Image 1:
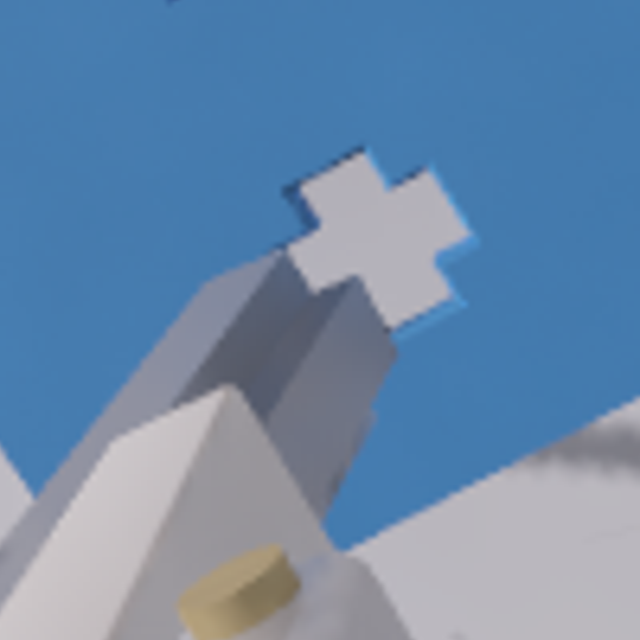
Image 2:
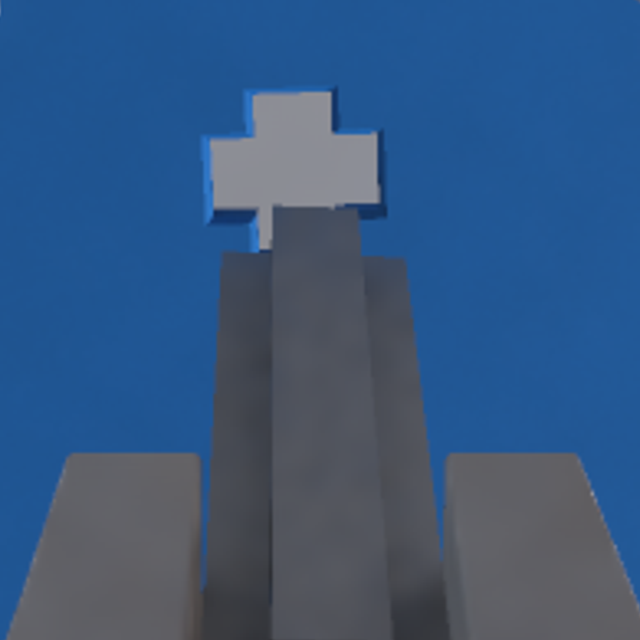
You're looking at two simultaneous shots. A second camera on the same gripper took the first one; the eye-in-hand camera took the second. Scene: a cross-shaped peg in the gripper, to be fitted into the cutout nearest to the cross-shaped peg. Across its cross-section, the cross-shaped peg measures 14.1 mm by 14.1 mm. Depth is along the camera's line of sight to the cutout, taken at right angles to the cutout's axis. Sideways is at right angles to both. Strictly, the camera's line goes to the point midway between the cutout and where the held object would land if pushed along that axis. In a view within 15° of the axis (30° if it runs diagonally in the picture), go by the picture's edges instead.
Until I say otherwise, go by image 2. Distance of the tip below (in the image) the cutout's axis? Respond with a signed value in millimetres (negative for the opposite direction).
2.0

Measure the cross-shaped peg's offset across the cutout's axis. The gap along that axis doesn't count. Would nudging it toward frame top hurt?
No

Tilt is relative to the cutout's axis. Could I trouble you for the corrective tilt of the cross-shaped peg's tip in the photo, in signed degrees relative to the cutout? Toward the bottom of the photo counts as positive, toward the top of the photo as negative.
+3°

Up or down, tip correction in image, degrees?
Down 3°

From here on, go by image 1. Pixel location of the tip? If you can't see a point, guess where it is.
[294, 347]

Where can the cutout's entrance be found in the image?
[374, 248]

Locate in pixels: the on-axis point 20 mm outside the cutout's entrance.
[340, 326]

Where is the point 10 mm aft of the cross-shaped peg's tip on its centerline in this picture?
[267, 388]

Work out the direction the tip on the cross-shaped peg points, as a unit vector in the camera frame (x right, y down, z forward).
[0.00, -0.34, 0.94]

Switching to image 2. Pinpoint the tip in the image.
[311, 290]

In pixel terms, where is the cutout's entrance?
[294, 176]

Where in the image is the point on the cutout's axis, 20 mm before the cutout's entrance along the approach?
[292, 239]

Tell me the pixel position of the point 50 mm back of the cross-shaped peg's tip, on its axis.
[320, 554]

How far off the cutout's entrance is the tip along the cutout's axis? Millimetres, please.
27.8 mm

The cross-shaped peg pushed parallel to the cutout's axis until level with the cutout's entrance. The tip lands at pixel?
[312, 199]

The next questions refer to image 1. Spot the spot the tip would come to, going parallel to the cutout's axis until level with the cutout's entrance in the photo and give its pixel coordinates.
[345, 236]
